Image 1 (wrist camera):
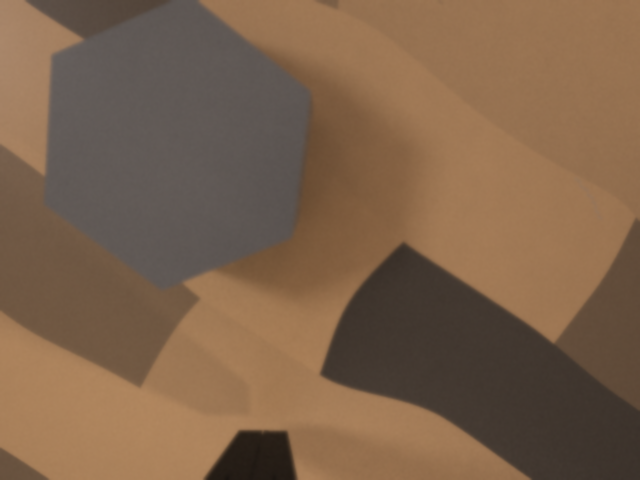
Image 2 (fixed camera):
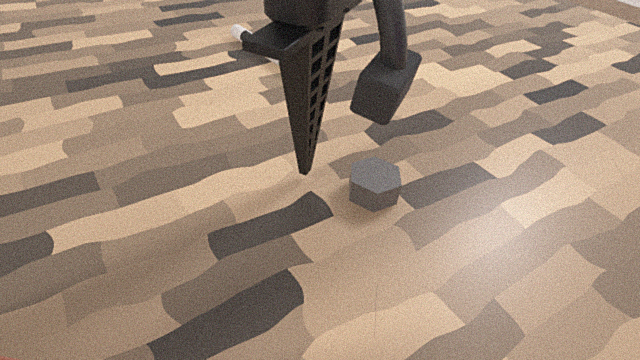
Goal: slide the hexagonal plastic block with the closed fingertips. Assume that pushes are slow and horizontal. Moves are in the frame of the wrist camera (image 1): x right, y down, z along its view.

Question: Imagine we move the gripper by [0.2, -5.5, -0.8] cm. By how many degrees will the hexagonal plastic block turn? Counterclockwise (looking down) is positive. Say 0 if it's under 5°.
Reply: 32

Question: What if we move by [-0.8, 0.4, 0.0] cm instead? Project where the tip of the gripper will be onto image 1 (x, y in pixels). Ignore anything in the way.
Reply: [217, 467]
